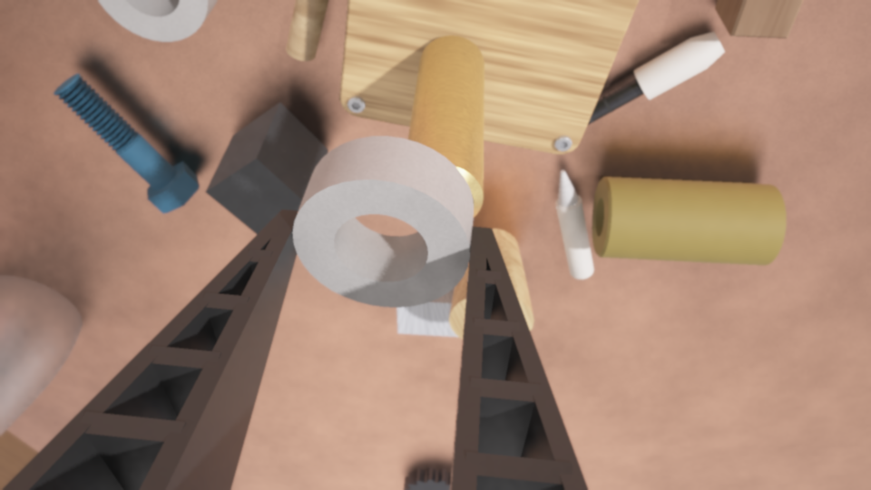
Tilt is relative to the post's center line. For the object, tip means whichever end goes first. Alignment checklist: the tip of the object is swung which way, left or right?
right
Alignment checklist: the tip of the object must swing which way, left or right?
left
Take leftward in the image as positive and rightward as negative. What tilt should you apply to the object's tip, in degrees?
2°
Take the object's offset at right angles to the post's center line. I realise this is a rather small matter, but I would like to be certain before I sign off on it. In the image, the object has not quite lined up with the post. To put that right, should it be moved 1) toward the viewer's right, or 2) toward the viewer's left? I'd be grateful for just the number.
1
